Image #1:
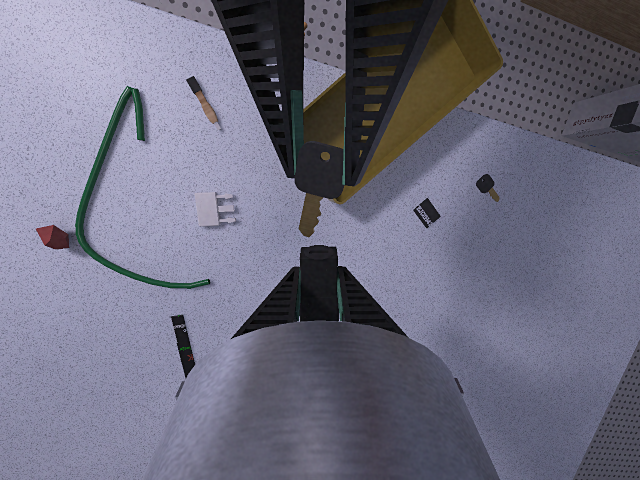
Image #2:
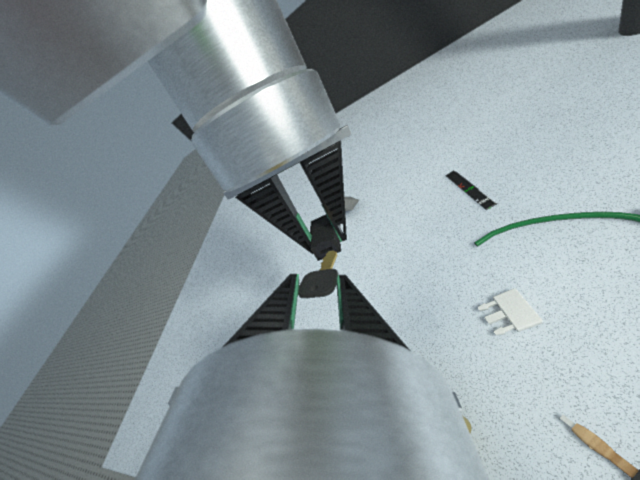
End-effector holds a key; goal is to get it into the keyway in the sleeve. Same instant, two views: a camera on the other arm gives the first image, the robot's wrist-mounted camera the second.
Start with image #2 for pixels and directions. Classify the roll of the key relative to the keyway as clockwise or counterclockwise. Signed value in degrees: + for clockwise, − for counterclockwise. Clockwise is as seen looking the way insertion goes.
7
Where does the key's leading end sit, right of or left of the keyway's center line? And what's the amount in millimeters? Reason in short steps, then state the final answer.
Tip at (331, 252), keyway at (326, 250)
Gap along the axis ≈ 10.7 mm
Pushed straight in, it lands at (331, 243)
Its miss has a component of 5.5 px right
Scale that way ≈ 1.49 px/mm
Offset = 5.5 / 1.49 = 3.7 mm
So: right, 3.7 mm
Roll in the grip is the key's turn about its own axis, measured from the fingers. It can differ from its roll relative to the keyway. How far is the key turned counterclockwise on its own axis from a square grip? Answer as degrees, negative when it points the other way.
21
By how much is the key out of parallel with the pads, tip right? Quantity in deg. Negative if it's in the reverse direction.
15
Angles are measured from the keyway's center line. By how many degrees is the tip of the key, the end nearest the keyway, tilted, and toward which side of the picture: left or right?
15° to the right
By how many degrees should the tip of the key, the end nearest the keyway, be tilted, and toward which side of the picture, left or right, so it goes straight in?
15° to the left
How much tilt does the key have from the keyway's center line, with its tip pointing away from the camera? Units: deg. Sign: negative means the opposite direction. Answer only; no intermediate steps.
1
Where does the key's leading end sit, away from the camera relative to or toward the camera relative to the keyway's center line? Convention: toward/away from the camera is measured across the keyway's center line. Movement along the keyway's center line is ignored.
toward
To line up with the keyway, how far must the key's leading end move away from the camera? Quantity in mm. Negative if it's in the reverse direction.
5.3
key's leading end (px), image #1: (306, 235)
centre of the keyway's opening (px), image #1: (318, 251)
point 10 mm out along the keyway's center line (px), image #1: (318, 233)
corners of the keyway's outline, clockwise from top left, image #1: (309, 250), (328, 250), (328, 253), (309, 253)
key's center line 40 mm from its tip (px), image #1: (326, 150)
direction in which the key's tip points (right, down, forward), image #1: [-0.22, 0.80, 0.56]
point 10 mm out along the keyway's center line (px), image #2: (326, 258)
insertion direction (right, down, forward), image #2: [0.01, -0.50, 0.86]
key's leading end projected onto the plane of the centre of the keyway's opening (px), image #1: (307, 255)
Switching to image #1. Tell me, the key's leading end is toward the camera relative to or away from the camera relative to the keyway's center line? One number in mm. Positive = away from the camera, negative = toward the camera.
-3.2
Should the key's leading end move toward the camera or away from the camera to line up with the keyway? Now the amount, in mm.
away, 3.2 mm
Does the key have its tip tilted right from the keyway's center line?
no
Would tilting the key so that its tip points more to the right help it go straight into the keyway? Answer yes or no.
yes
